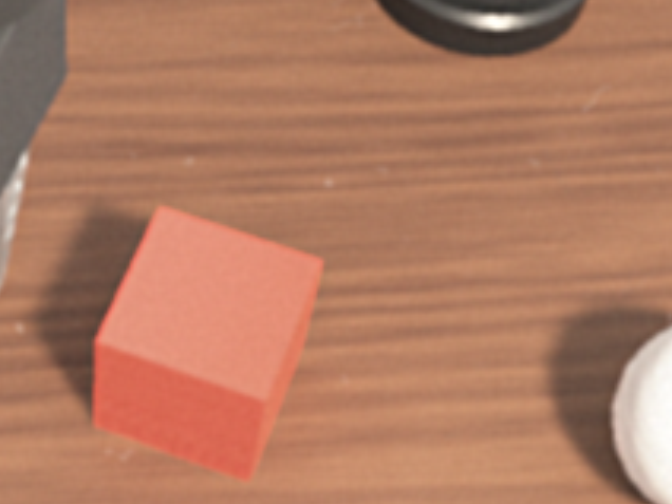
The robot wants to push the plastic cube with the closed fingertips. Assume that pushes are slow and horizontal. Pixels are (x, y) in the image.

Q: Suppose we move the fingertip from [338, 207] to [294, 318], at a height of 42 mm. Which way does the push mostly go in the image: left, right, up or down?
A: down

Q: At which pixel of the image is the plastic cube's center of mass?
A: [204, 345]

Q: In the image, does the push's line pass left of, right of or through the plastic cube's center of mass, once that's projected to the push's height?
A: Right of it

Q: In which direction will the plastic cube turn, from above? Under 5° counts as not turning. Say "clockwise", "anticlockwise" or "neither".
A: clockwise
